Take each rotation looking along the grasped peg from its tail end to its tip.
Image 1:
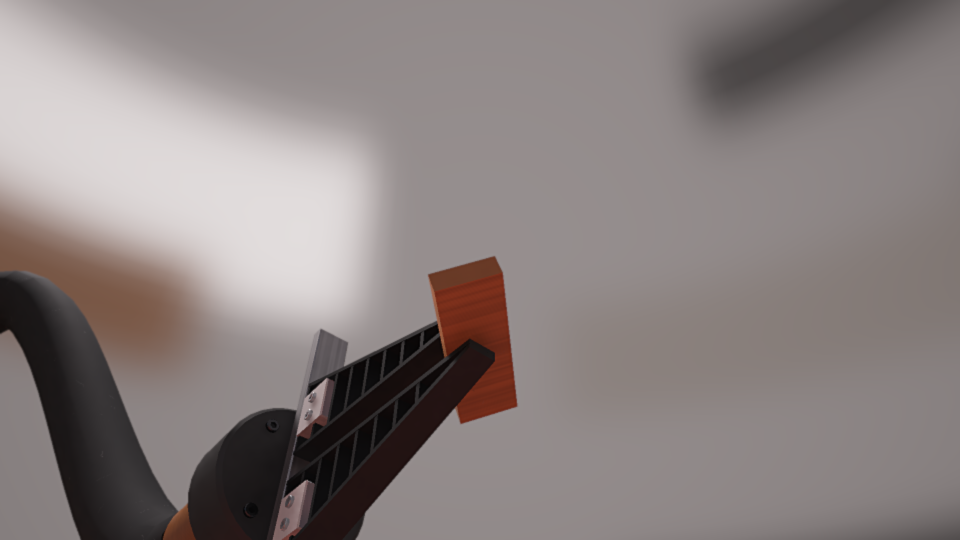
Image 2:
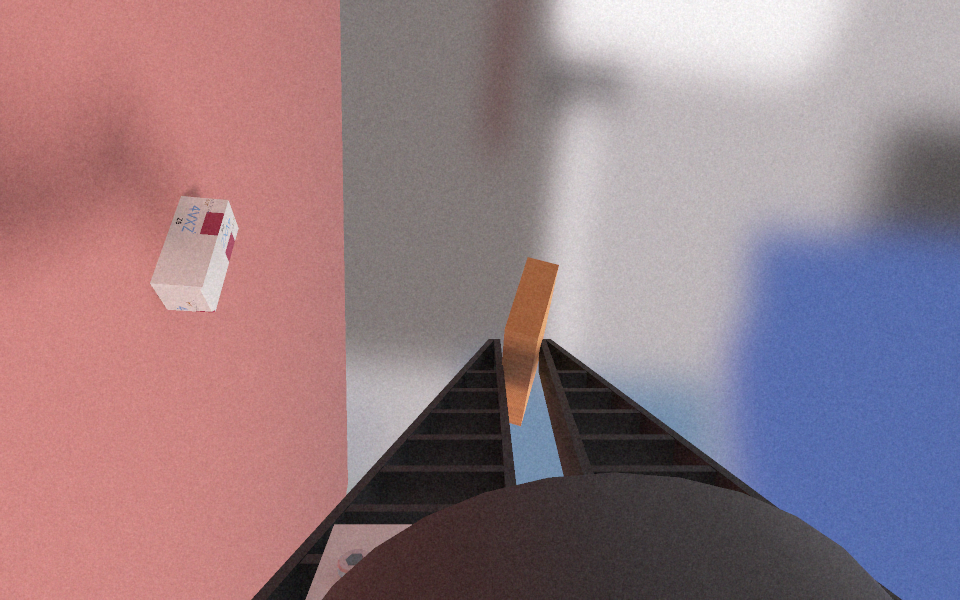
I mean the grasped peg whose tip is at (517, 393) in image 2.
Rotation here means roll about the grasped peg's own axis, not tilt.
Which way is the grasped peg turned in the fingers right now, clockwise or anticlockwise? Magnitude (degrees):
clockwise, 17 degrees
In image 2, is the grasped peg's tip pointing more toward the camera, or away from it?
away
